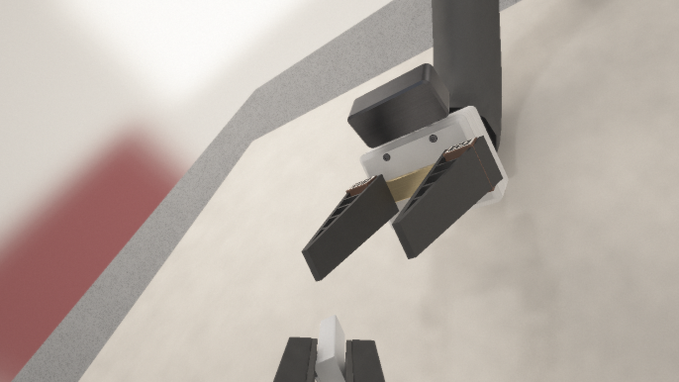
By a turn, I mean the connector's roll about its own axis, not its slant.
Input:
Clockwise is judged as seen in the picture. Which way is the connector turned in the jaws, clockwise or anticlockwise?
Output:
anticlockwise
